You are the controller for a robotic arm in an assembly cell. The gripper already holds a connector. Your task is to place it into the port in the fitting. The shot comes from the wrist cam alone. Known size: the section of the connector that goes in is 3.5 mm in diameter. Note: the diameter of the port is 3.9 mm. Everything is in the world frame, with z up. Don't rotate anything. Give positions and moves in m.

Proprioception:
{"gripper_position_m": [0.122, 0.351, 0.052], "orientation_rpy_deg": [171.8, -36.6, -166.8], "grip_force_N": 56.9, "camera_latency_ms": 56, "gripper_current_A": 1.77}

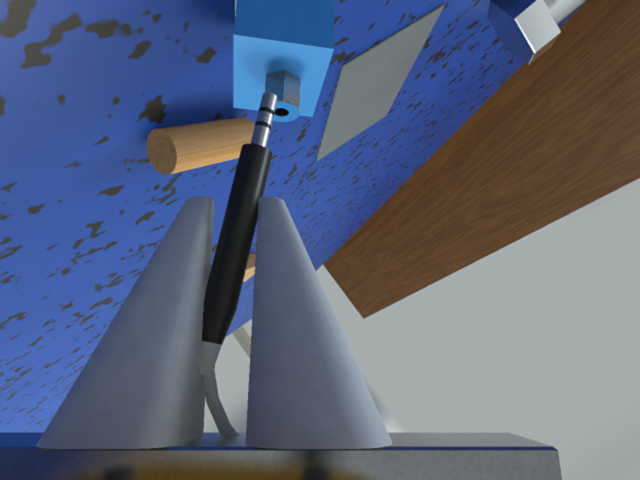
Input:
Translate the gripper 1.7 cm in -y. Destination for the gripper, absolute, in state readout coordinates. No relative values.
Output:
[0.122, 0.334, 0.052]
